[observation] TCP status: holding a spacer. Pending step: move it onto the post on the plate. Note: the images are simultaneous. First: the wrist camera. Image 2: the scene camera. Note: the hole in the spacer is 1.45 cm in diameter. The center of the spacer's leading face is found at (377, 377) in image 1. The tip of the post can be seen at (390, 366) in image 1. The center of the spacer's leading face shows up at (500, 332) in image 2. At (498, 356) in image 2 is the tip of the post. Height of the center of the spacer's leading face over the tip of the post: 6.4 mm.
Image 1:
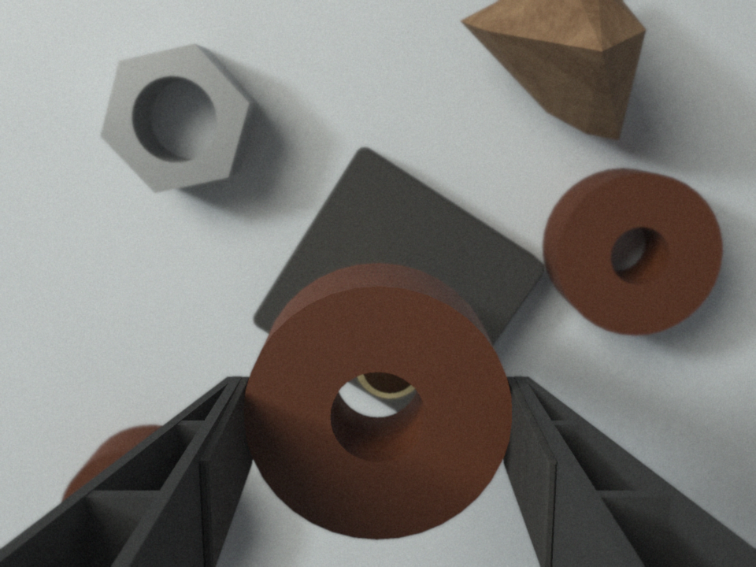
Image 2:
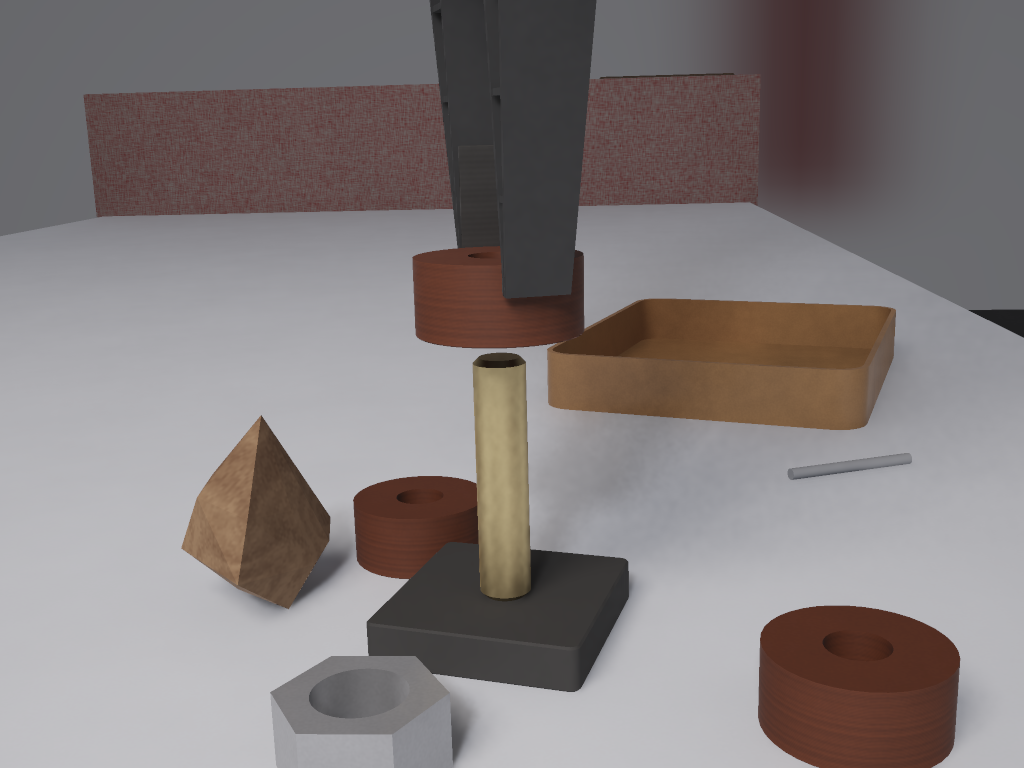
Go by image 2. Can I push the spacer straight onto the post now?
Not yet. Shift the spacer 2 mm away from the viewer. Then guide it straight on.
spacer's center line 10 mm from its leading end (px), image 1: (377, 397)
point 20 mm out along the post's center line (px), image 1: (392, 405)
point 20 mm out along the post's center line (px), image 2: (496, 275)
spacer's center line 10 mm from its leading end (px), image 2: (498, 291)
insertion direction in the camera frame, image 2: [0.03, 0.97, 0.23]
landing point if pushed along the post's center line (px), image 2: (500, 358)
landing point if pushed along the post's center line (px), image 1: (377, 366)
